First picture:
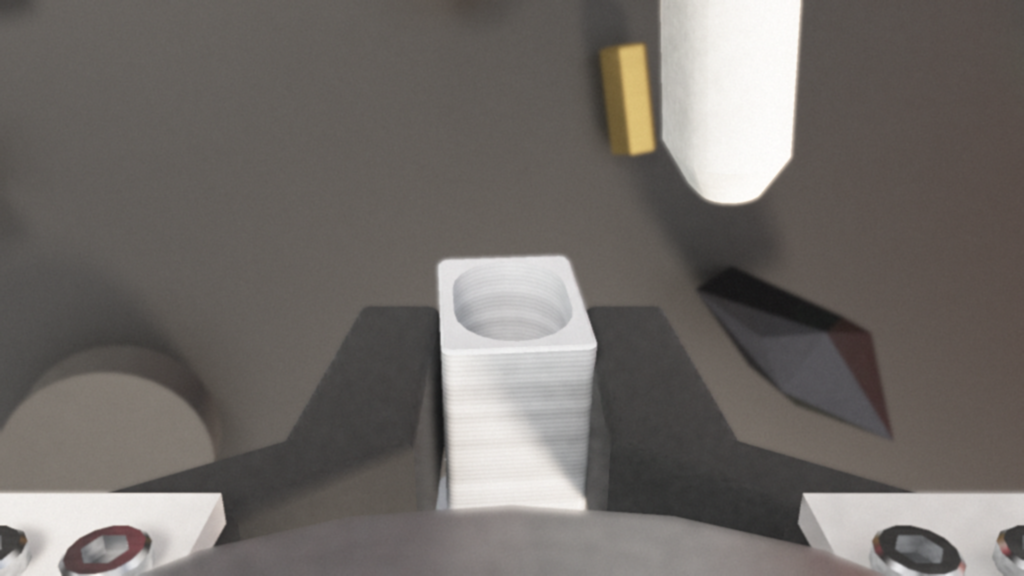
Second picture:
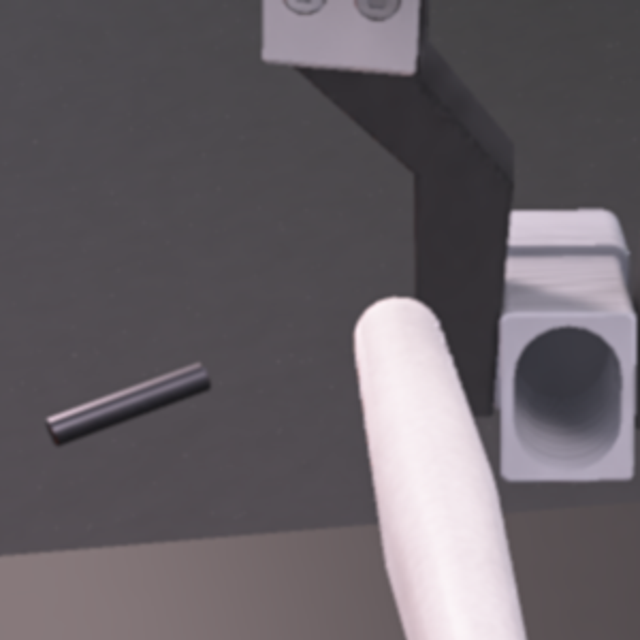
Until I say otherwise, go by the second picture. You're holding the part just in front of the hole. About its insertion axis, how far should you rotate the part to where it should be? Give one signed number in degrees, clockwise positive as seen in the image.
+5.7°

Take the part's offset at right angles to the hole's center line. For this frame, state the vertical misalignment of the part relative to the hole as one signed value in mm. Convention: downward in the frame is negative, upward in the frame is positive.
+9.7 mm

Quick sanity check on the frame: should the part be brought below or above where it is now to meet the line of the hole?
Below

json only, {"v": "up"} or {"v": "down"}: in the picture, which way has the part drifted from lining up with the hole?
{"v": "up"}

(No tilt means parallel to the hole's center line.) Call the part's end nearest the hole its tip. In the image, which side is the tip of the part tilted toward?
Left

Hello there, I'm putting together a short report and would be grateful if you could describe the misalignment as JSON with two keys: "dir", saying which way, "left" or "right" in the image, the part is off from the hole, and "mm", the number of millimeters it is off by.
{"dir": "left", "mm": 19.5}

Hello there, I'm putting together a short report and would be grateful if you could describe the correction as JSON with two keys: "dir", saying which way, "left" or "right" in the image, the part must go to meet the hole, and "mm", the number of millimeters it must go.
{"dir": "right", "mm": 19.5}
